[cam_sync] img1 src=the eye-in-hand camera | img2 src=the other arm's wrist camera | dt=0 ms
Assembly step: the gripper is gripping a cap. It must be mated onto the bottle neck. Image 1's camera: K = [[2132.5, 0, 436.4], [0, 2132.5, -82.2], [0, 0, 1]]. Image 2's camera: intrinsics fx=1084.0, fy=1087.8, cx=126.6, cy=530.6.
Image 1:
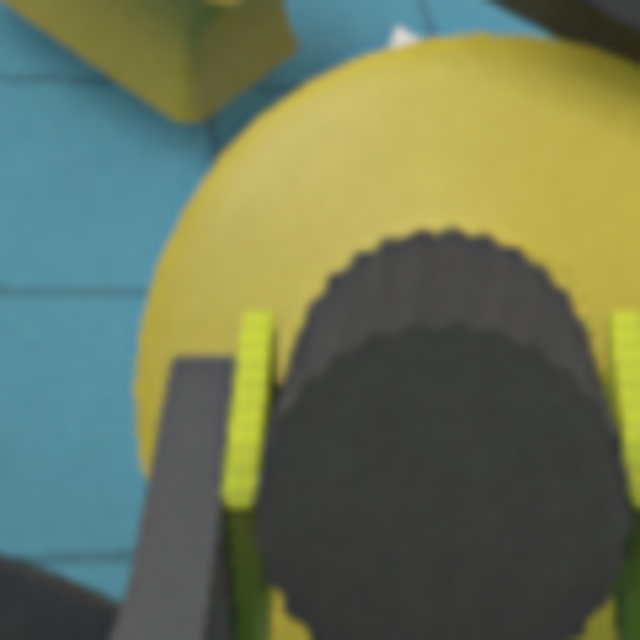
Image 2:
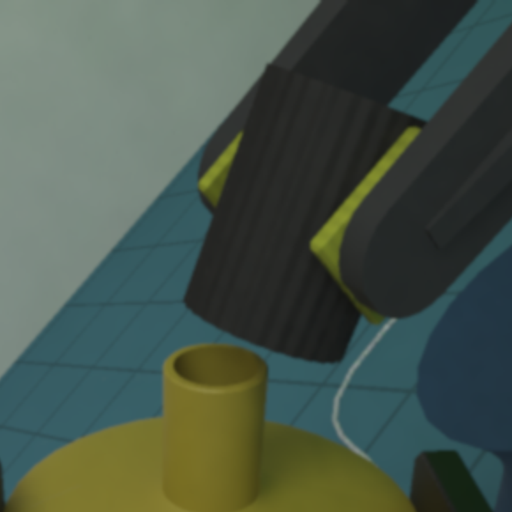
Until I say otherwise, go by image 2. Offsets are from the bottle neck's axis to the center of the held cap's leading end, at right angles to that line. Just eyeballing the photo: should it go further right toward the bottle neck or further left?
It should go further left.
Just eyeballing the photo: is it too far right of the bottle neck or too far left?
It's too far right.
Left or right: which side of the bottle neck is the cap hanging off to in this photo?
right
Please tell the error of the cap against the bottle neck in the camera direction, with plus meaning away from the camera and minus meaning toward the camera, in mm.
-1.0 mm
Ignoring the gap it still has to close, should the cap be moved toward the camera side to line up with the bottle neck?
No
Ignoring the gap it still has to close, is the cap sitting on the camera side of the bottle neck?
Yes
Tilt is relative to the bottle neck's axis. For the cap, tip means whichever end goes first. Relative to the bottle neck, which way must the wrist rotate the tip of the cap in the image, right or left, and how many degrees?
Right, 18 degrees
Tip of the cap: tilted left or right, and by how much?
Left by 18°
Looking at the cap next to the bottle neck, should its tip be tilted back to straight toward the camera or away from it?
Its tip should be tilted back away from the camera.
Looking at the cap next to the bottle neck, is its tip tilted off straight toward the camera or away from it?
Its tip is tilted off toward the camera.
